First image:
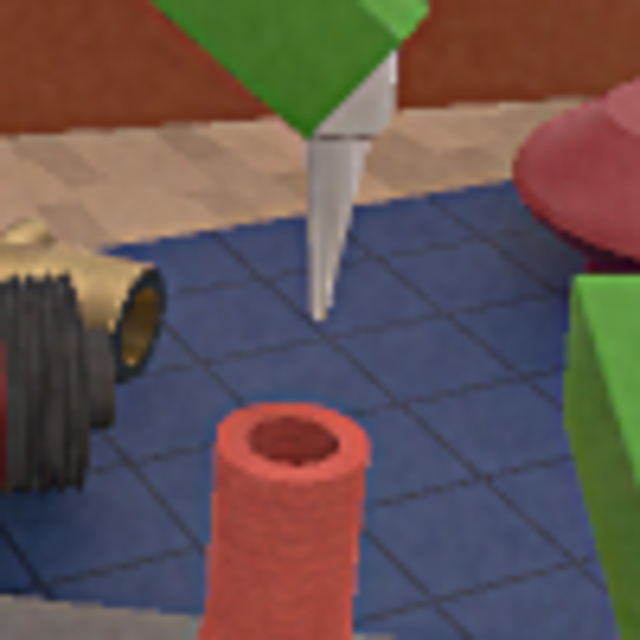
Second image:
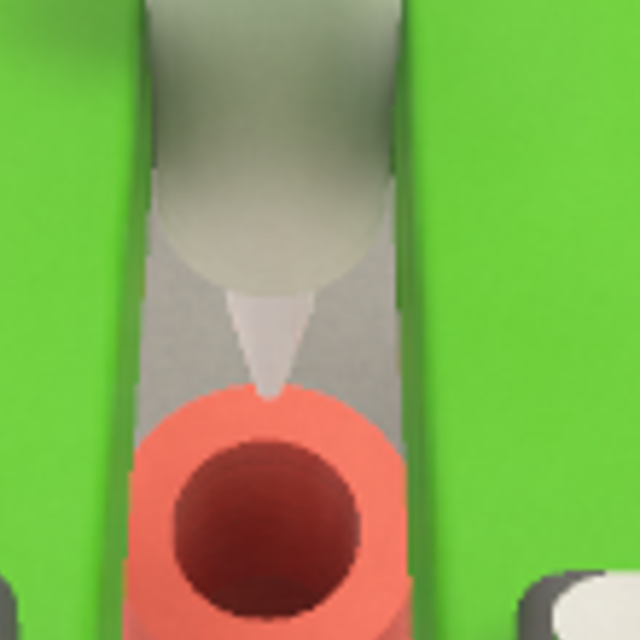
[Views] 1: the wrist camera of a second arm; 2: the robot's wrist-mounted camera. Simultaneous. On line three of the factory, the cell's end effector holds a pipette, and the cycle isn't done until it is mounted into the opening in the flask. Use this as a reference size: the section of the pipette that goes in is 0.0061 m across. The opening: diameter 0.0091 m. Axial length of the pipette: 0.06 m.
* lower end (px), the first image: [318, 317]
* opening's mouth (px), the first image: [292, 440]
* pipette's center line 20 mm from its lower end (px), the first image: [337, 121]
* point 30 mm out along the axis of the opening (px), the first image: [314, 159]
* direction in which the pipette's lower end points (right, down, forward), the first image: [-0.07, 0.90, 0.44]
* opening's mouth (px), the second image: [265, 529]
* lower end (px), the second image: [269, 386]
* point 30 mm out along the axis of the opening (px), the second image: [268, 278]
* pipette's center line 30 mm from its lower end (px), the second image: [272, 85]
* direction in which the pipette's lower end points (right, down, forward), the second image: [0.00, 0.51, 0.86]
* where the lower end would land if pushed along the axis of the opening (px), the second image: [268, 497]
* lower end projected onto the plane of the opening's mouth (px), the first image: [307, 444]
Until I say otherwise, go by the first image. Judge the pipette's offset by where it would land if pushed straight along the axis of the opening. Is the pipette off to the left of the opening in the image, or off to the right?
It's off to the right.
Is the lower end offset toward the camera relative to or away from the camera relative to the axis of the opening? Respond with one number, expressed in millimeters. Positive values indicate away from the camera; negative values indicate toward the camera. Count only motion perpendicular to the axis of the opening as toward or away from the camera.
-0.5
